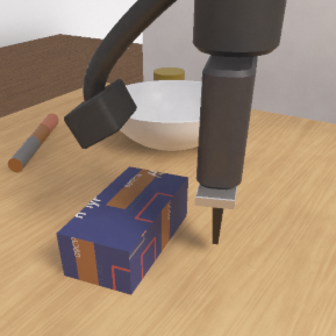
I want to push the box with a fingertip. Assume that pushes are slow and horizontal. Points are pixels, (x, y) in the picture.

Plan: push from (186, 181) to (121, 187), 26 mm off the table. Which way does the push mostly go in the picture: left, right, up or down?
left

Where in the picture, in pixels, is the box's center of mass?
(130, 223)

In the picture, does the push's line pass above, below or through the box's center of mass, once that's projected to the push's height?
Above it

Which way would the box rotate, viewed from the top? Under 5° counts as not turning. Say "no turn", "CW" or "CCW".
CCW
